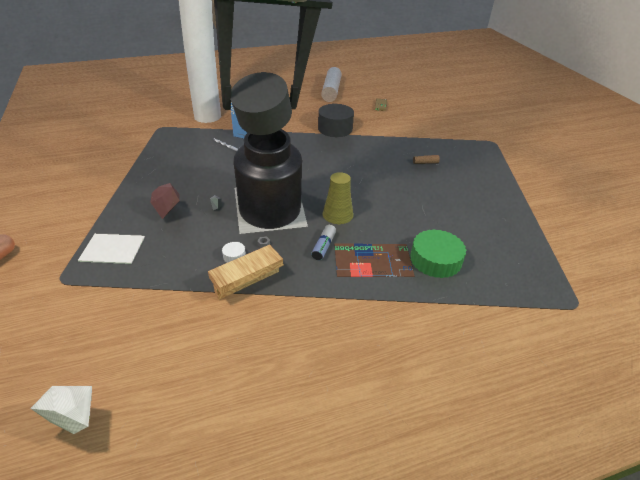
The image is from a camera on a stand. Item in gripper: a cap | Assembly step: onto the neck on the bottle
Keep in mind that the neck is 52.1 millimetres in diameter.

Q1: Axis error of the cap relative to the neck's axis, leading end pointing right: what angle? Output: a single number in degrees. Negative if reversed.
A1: 9
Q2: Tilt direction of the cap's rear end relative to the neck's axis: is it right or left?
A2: Left
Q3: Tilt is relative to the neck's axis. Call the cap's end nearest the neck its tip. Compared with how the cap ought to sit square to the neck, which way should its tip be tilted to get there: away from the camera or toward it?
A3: Toward it
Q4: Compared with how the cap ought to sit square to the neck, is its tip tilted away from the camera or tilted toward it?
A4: Away from the camera
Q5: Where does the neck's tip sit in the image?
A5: x=267, y=138
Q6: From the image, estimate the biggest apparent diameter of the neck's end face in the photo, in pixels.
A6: 45
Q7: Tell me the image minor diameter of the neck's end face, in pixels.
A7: 27
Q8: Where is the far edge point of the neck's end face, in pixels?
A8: x=266, y=125
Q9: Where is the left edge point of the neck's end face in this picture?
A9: x=244, y=139
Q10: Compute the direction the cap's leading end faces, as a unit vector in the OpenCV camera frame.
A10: [0.10, 0.51, 0.85]
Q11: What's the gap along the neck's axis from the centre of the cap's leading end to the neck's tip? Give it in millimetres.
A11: 31.5 mm
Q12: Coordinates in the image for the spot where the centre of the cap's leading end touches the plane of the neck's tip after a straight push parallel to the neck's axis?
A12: x=265, y=139
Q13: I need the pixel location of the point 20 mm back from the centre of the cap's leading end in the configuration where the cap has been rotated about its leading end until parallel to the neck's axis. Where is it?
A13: x=264, y=97
